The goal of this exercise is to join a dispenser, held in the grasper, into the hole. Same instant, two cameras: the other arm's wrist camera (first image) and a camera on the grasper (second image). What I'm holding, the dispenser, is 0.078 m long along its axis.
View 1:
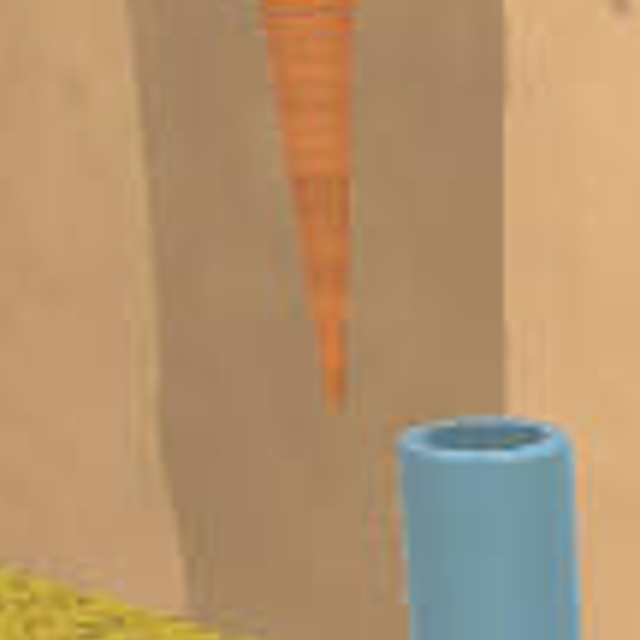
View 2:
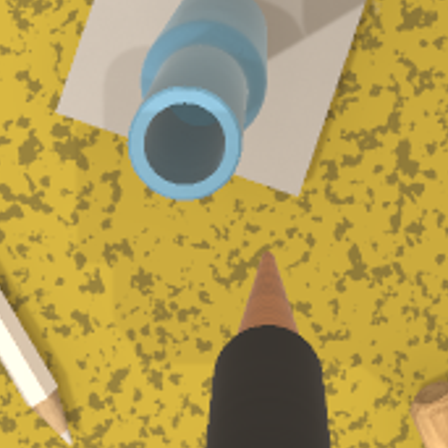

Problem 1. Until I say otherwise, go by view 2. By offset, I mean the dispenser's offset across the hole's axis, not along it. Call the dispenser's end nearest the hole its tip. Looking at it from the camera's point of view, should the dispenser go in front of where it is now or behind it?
front
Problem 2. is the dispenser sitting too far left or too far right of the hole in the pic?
too far right
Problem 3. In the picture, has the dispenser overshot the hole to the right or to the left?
It has overshot to the right.
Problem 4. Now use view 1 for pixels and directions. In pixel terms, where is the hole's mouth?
(485, 436)
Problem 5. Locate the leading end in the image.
(336, 404)
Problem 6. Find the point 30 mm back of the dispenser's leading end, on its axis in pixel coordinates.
(310, 49)
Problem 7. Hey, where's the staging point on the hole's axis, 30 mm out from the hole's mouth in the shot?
(464, 73)
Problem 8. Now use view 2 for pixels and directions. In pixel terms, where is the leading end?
(267, 258)
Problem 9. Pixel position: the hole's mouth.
(184, 143)
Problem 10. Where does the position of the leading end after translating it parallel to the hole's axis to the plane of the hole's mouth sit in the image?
(267, 257)
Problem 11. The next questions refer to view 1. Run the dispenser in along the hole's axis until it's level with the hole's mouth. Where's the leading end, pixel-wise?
(336, 405)
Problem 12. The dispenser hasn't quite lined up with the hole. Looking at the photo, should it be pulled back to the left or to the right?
It should be pulled back to the right.
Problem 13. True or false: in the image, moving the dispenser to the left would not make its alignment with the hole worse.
False
